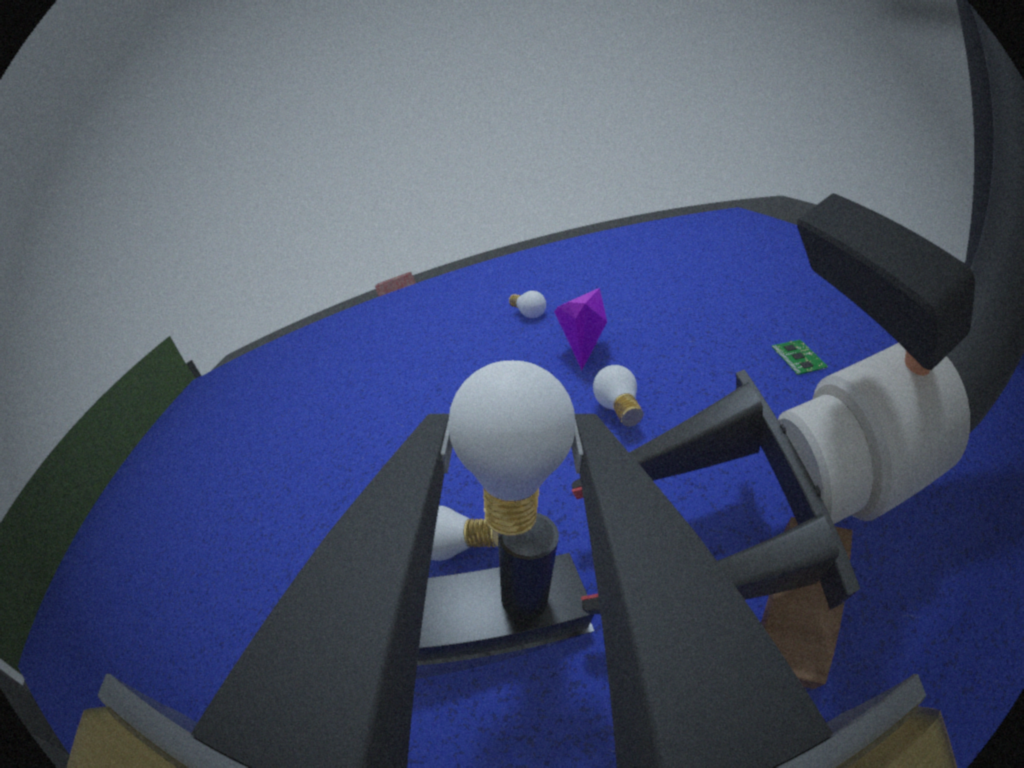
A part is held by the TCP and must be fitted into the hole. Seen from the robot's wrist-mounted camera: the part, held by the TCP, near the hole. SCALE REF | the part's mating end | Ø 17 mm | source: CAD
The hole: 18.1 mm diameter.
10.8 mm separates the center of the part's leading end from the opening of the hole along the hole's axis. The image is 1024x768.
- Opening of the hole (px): (528, 534)
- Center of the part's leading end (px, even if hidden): (510, 517)
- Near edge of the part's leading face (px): (509, 535)
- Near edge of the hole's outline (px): (528, 555)
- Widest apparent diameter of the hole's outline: 52 px
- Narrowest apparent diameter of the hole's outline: 41 px
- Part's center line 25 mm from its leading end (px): (511, 459)
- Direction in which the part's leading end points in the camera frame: [-0.01, 0.88, 0.48]
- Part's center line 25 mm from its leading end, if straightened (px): (510, 461)
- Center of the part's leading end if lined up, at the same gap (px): (529, 515)
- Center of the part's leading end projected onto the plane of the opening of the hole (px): (510, 536)

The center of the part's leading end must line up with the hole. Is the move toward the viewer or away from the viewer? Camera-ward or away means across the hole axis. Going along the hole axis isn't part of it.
Away

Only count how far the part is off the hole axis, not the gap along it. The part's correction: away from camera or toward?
Away from the camera.

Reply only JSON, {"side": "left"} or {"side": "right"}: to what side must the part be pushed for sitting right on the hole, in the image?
{"side": "right"}

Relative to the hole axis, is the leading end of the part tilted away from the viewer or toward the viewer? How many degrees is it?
2 degrees toward

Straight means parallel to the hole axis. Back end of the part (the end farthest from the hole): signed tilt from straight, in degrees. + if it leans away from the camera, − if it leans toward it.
2°

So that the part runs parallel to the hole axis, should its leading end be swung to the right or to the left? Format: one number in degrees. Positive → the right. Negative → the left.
1
